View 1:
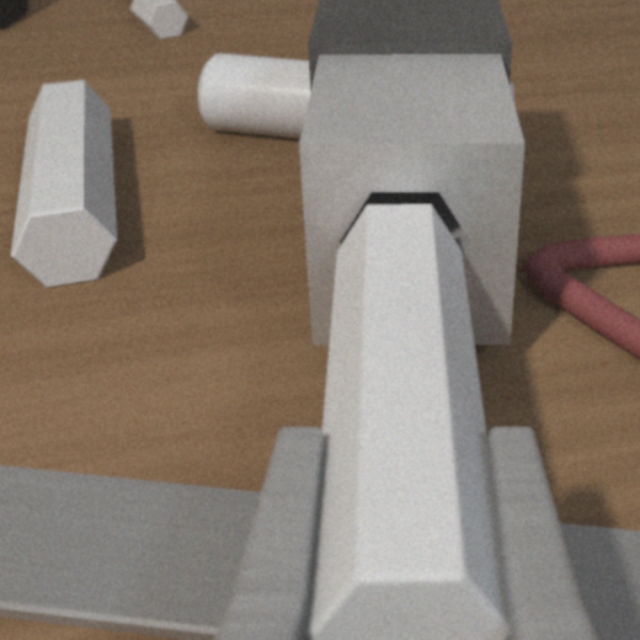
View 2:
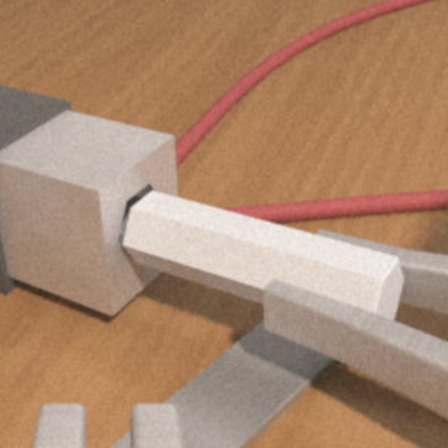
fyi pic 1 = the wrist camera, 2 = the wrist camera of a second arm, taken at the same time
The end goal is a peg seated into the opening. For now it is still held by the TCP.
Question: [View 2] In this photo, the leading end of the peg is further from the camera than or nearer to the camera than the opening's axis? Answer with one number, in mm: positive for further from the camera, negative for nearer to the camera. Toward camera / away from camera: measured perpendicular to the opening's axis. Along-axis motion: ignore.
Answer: -0.4

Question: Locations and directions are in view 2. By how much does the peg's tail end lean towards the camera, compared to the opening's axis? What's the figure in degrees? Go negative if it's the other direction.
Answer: -1

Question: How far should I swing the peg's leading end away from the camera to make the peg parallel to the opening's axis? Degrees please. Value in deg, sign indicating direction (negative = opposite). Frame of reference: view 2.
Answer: +1

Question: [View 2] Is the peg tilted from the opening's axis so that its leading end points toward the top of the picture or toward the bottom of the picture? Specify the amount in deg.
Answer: Down, 1°

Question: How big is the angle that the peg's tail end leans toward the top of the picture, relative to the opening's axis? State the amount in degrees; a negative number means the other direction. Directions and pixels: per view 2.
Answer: +1
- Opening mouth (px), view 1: (405, 242)
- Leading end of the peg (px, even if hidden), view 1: (399, 249)
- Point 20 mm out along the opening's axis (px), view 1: (405, 311)
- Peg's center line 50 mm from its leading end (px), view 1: (405, 467)
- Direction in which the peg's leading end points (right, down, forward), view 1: [-0.02, -0.49, 0.87]
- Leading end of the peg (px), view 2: (142, 226)
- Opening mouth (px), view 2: (141, 221)
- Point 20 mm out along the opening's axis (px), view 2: (199, 239)
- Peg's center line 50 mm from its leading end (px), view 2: (302, 274)
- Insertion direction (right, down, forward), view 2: [-0.80, -0.22, 0.56]
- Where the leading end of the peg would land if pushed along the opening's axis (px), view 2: (139, 225)
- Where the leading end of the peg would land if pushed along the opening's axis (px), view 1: (399, 245)

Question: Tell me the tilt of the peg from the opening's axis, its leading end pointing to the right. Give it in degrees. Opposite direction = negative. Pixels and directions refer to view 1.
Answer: -1
